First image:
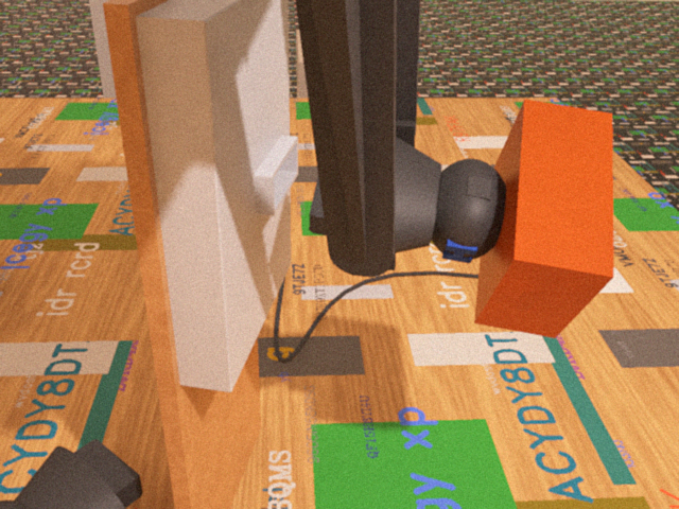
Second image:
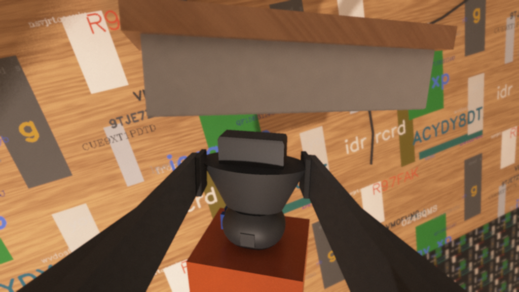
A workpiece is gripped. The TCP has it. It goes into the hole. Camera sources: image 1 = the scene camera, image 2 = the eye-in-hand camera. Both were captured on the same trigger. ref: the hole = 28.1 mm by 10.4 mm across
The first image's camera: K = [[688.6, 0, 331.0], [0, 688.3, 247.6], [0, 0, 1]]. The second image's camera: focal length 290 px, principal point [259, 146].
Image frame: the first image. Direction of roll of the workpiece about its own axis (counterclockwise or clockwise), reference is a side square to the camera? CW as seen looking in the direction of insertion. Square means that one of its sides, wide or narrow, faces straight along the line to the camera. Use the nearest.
clockwise

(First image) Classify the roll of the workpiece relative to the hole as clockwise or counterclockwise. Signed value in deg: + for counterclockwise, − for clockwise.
31

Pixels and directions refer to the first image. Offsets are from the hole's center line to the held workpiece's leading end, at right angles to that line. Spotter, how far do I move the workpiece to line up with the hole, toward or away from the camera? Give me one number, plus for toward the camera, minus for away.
-6.7 mm

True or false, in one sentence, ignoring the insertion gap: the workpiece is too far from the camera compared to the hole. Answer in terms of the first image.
False, it is not too far from the camera.

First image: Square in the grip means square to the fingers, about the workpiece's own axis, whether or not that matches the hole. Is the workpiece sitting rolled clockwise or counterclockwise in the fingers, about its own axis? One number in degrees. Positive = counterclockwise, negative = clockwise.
13

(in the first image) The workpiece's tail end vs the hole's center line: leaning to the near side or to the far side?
far side

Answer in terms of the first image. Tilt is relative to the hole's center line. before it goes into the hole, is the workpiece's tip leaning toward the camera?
yes

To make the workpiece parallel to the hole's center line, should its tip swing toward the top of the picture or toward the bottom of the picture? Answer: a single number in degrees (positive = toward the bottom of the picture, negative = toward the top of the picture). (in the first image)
4

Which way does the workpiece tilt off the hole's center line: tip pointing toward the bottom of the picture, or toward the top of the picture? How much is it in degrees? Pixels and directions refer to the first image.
up, 4 deg

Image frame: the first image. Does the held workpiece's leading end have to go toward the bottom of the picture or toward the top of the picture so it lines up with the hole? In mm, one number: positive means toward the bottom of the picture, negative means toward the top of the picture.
-1.7

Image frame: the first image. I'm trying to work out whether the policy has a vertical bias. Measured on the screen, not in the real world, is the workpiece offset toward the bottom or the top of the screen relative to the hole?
Bottom

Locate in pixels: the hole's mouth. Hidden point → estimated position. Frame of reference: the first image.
[286, 174]

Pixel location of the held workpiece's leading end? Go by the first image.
[317, 183]

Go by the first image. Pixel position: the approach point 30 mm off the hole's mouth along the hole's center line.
[384, 184]

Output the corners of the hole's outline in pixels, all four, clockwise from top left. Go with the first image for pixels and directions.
[297, 141], [297, 171], [274, 210], [273, 177]

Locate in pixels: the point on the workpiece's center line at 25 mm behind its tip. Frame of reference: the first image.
[402, 198]

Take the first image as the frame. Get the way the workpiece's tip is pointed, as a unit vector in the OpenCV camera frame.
[-0.98, -0.18, 0.05]

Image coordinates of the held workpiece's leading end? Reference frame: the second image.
[252, 135]

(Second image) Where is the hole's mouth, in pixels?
[267, 107]

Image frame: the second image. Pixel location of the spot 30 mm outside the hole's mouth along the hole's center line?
[265, 174]

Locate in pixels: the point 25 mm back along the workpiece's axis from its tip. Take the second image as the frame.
[253, 187]

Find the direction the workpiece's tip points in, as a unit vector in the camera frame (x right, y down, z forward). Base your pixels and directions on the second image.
[0.00, -0.93, -0.36]

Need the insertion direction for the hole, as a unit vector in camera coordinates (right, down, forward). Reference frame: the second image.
[0.02, -0.97, -0.24]

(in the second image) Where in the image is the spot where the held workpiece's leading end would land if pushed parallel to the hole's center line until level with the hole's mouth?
[253, 108]

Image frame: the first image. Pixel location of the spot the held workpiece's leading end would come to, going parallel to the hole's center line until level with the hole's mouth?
[280, 179]

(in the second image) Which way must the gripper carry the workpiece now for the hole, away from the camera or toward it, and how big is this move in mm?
Away from the camera, 3.5 mm.
